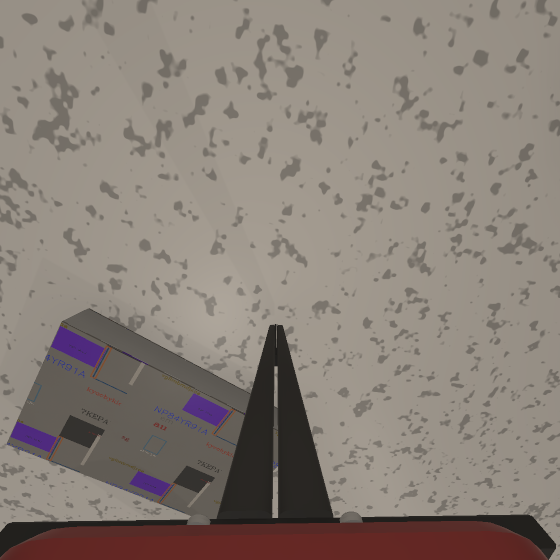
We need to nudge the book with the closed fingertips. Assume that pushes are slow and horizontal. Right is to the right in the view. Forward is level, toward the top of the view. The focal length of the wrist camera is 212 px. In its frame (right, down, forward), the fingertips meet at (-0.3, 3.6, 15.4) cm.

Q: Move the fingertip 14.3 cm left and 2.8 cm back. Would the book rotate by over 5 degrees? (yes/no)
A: yes

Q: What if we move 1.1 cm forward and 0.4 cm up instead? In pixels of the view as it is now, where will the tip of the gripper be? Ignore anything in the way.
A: (276, 317)

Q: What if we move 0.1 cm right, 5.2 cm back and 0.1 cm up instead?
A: (277, 388)
